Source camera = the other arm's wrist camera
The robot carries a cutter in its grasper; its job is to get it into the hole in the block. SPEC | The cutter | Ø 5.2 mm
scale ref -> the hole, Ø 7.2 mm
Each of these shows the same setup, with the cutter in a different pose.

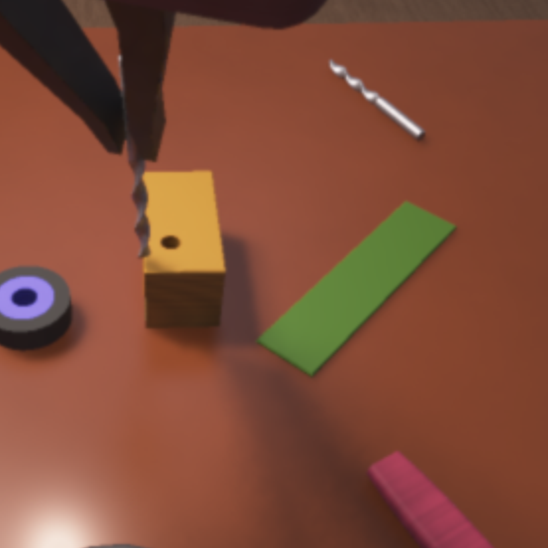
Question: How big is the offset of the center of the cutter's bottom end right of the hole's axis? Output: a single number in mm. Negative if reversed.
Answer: -9
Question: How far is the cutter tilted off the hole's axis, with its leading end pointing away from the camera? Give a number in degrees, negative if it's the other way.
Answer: -0.7
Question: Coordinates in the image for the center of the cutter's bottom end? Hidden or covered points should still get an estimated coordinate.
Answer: [144, 255]
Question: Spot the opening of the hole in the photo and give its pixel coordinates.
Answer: [170, 242]

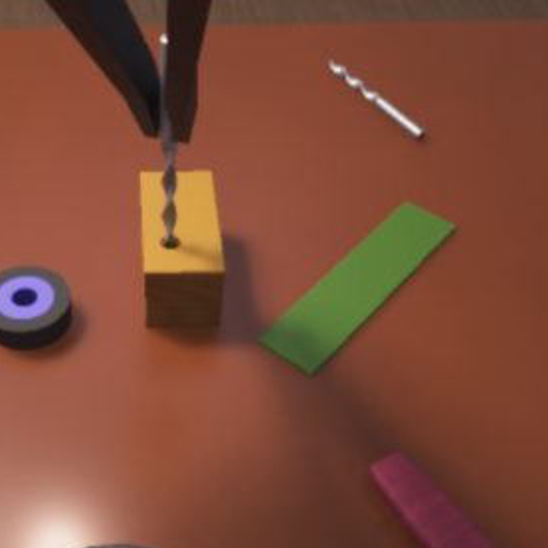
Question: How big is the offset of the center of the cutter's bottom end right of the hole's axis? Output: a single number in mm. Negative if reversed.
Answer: -1
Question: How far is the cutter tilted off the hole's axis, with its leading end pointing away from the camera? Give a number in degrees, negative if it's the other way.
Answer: -5.3
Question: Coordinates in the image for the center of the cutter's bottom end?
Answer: [168, 242]
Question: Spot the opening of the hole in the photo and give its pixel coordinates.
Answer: [170, 242]

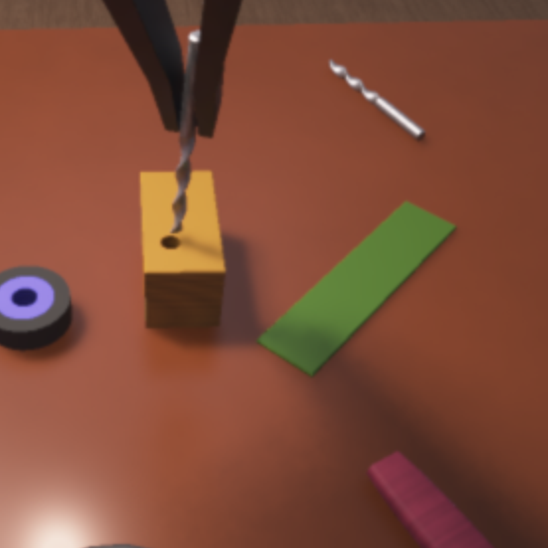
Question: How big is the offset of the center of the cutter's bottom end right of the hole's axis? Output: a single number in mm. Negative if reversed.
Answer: 2
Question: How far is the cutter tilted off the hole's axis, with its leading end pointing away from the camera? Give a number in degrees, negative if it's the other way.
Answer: 0.5
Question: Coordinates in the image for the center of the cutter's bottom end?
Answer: [176, 230]
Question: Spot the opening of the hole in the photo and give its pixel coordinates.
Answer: [170, 242]

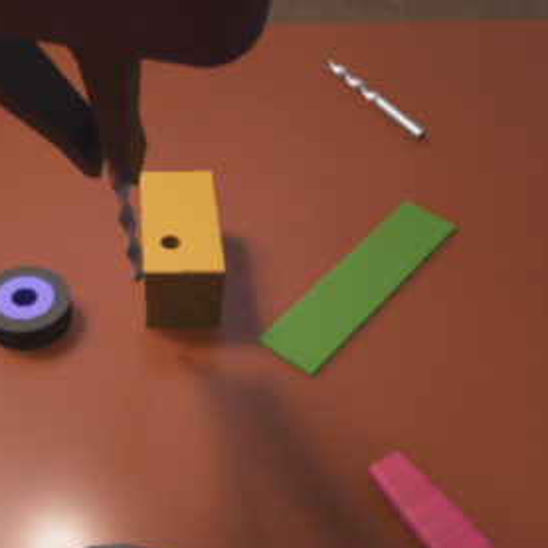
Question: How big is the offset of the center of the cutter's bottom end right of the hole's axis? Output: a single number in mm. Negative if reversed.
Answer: -10
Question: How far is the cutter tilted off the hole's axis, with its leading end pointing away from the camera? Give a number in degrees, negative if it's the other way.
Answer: -2.1
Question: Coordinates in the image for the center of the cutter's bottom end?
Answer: [139, 278]
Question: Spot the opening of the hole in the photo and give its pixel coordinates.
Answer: [170, 242]

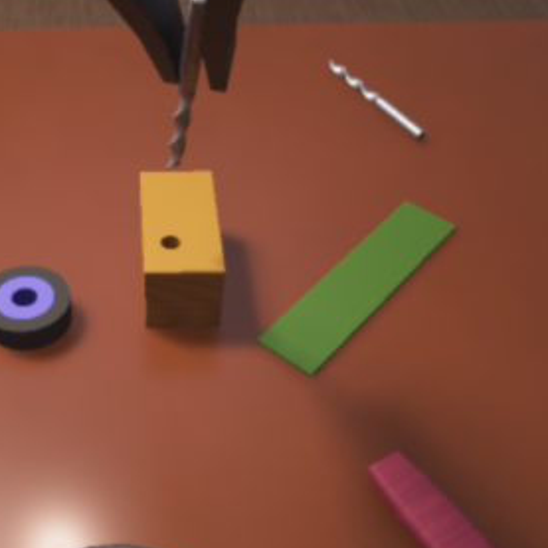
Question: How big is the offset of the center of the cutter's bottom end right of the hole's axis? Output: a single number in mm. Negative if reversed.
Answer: 0
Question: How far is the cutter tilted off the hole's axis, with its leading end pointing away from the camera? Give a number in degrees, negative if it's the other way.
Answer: 20.8
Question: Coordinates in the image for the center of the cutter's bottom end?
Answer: [174, 164]
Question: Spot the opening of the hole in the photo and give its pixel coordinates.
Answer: [170, 242]

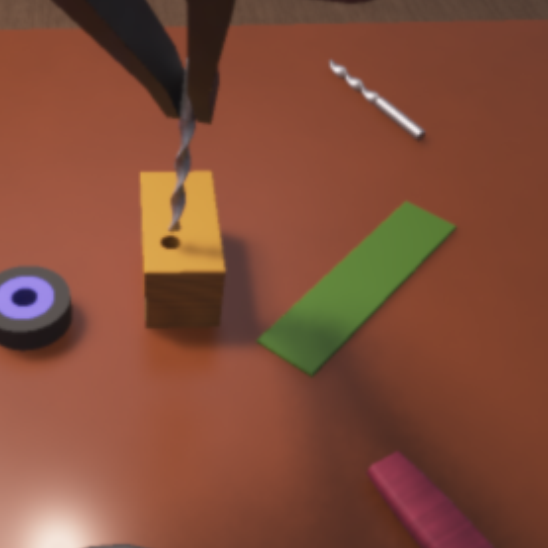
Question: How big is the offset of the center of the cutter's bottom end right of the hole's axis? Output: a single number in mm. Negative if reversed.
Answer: 1
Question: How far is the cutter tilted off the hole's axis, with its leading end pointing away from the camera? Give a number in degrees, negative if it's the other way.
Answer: -11.4
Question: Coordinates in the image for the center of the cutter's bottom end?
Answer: [174, 229]
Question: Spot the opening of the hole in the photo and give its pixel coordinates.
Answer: [170, 242]

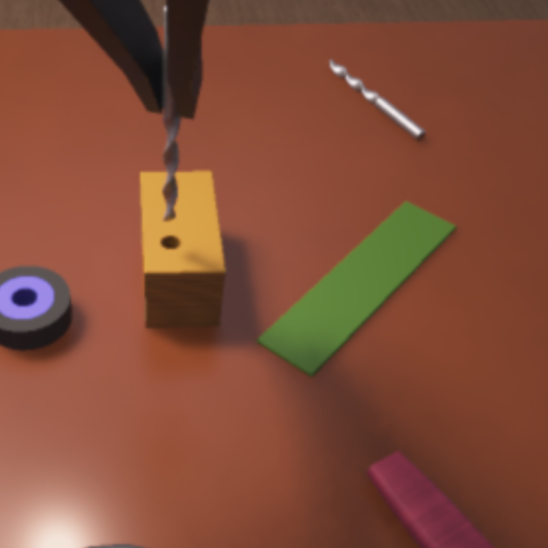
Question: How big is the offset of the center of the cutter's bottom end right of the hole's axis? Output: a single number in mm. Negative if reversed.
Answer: -1
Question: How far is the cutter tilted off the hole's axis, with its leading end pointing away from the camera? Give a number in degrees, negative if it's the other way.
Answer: 0.0
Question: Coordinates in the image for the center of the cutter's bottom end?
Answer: [169, 218]
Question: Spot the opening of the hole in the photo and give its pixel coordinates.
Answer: [170, 242]

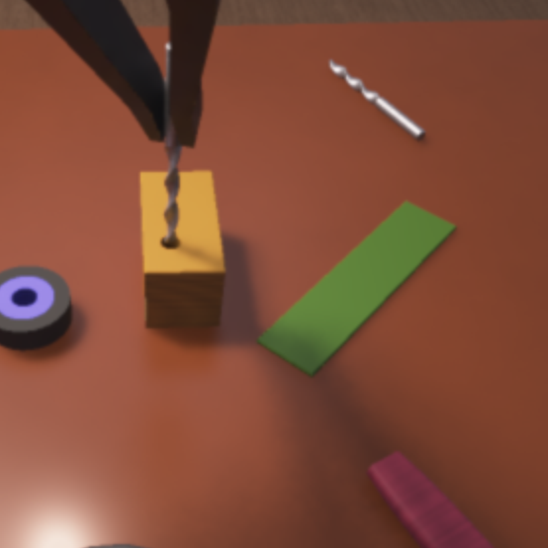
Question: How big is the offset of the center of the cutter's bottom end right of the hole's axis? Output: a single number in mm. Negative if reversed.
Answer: 0
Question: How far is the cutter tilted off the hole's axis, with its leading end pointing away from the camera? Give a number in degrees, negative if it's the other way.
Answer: 0.0
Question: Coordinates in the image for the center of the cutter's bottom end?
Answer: [170, 239]
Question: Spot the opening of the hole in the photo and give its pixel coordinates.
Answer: [170, 242]
